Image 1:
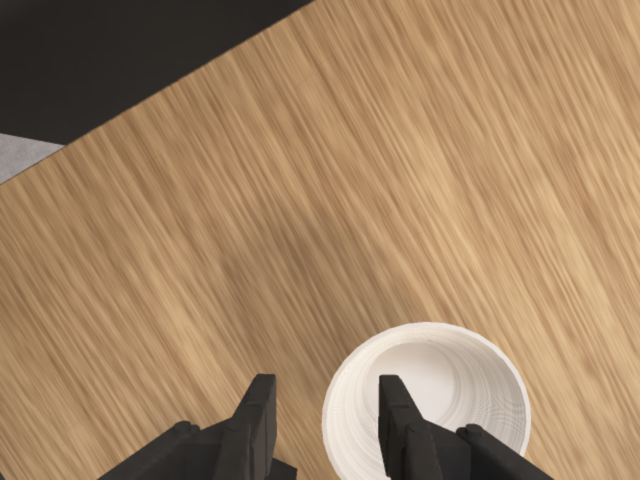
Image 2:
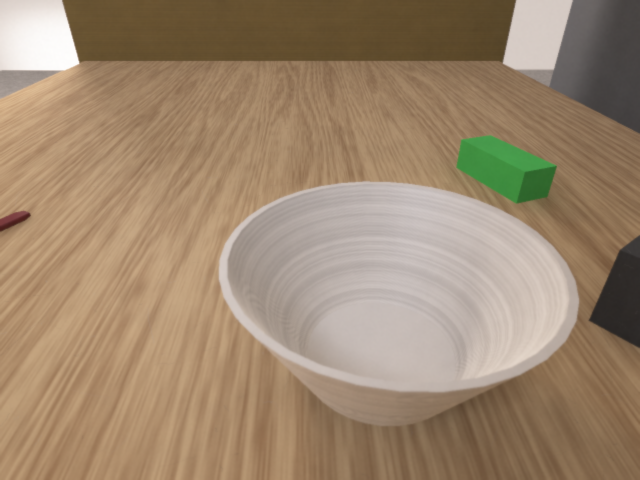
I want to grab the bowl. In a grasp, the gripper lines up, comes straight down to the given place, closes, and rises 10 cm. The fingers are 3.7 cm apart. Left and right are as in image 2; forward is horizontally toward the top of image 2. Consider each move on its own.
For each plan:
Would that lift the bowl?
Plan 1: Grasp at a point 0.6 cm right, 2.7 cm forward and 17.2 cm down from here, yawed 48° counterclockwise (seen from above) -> No
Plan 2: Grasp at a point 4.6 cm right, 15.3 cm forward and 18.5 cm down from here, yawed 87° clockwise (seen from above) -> No
